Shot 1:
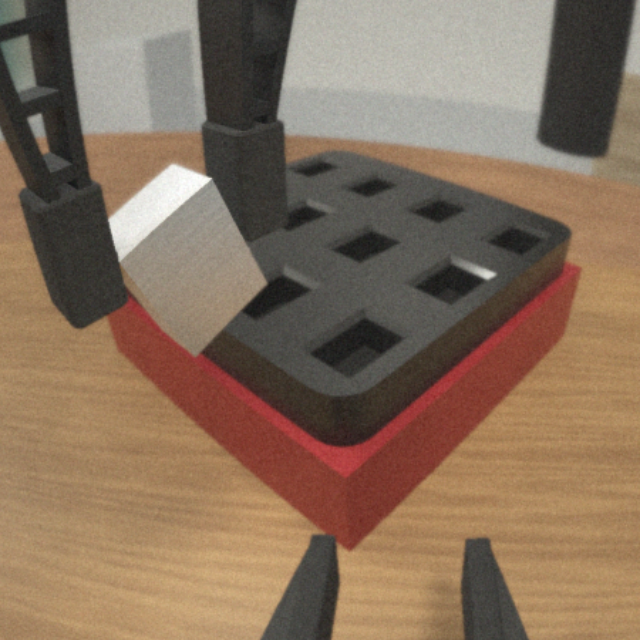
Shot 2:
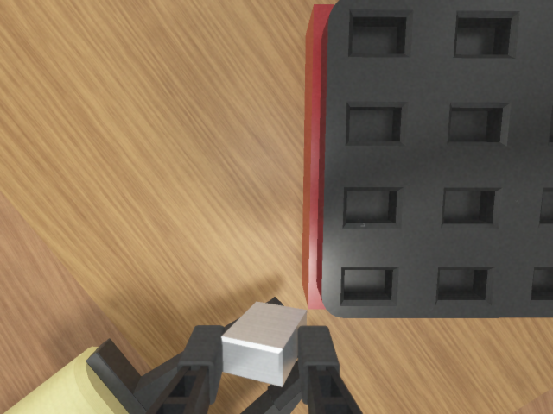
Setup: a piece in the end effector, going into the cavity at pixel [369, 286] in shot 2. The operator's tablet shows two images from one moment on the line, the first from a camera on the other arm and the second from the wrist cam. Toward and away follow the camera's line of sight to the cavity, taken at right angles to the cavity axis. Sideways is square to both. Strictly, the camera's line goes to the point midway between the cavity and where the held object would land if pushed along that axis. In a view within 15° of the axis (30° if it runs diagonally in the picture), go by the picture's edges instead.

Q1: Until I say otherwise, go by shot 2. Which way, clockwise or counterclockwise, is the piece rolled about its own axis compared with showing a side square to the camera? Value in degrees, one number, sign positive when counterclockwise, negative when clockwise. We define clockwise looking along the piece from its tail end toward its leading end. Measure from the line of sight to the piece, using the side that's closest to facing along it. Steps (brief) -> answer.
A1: Across its leading end, its midline runs from (259, 315) to (305, 323)
Square to the camera, that would run from (262, 304) to (301, 335)
So it's rolled about 33° counterclockwise
Final answer: 33
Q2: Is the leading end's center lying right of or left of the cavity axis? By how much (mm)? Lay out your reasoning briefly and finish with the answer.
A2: Leading end at (281, 319), cavity at (369, 286)
Gap along the axis ≈ 28.6 mm
Pushed straight in, it lands at (279, 287)
Its miss has a component of 83.3 px left
Scale that way ≈ 2.38 px/mm
Offset = 83.3 / 2.38 = 35.0 mm
Final answer: Left, 35.0 mm
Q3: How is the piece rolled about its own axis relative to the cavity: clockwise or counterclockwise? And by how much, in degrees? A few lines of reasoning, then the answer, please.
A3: Across its leading end, its midline runs from (259, 315) to (305, 323)
Matched to the cavity, that would run from (259, 315) to (305, 323)
So it's rolled about 0°
Final answer: 0°
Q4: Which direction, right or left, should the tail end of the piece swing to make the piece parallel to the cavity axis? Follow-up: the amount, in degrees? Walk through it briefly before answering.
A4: Leading end at (281, 319)
20 mm back along its center line: (257, 351)
If it were straight, that would be at (283, 353)
The difference has a component of 24.2 px left
At about 3.55 px/mm, that's 24.2 / 3.55 = 6.8 mm
Its tail end leans asin(6.8 / 20) = 20° that way, so its leading end points right
Final answer: Right, 20°
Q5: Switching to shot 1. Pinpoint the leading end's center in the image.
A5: (215, 309)
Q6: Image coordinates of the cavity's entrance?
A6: (357, 339)
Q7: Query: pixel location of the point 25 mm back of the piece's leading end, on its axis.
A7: (147, 206)
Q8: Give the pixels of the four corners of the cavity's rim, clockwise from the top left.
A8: (309, 347), (365, 311), (405, 332), (349, 372)
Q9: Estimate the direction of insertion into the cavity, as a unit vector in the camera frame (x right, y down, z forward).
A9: [-0.06, 0.75, 0.65]
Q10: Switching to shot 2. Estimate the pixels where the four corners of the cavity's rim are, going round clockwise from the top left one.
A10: (345, 271), (394, 271), (392, 301), (344, 302)
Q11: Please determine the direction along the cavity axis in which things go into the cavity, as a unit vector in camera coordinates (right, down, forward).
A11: [-0.01, -0.14, 0.99]
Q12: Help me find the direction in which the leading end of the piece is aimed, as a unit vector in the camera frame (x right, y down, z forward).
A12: [0.35, -0.15, 0.93]
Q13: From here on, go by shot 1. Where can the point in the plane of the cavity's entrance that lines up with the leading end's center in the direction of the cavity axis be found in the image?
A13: (239, 422)
